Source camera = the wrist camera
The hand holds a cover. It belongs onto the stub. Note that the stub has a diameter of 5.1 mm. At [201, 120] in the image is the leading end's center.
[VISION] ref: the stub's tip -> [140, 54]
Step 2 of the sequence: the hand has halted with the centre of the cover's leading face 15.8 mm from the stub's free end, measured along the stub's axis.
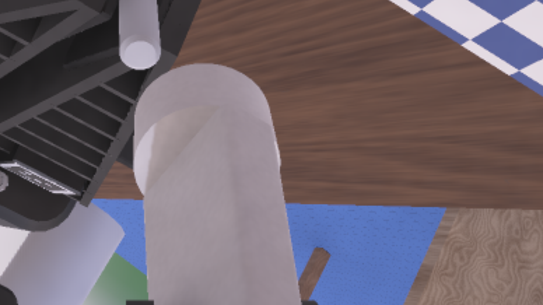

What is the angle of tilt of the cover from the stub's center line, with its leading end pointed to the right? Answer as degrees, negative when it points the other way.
+1
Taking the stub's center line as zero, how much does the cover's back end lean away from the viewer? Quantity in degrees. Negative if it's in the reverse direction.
-1
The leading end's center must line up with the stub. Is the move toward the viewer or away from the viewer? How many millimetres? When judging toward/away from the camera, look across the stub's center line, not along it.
0.8 mm away
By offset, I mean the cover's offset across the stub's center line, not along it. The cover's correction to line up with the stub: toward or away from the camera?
Away
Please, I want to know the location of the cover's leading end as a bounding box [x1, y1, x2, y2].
[134, 62, 270, 174]
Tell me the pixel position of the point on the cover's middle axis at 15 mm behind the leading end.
[211, 212]
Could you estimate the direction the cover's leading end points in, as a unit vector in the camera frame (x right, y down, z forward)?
[0.04, -0.44, 0.89]
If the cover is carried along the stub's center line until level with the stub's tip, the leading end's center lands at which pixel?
[191, 44]
